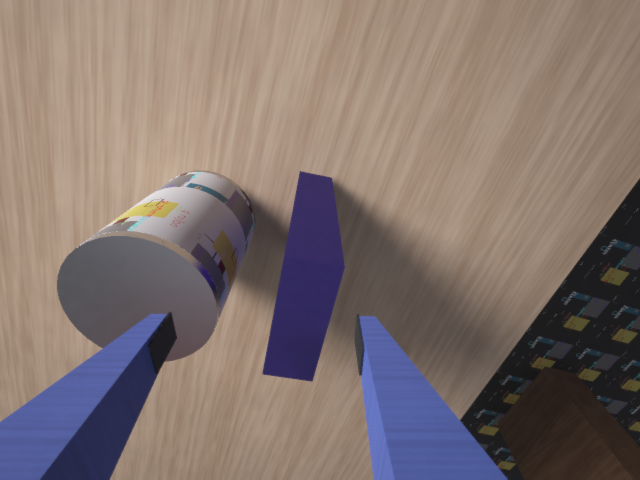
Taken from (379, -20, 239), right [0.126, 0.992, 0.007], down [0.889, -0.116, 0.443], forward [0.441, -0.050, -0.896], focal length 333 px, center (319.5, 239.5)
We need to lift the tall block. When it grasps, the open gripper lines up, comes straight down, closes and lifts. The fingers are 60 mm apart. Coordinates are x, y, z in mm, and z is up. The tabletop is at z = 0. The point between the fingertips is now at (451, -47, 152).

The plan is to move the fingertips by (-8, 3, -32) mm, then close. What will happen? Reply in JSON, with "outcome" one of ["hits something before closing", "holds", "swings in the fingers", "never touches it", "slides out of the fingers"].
{"outcome": "holds"}

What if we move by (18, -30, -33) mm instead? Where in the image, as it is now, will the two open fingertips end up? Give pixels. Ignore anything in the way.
(150, 313) and (283, 315)

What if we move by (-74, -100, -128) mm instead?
(54, 100) and (155, 102)

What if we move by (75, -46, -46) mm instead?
(169, 382) and (276, 383)

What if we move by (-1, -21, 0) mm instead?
(113, 329) and (293, 331)

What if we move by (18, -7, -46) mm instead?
(208, 290) and (333, 292)

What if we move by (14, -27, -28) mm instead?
(149, 312) and (288, 314)

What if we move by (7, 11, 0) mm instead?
(213, 337) and (390, 339)
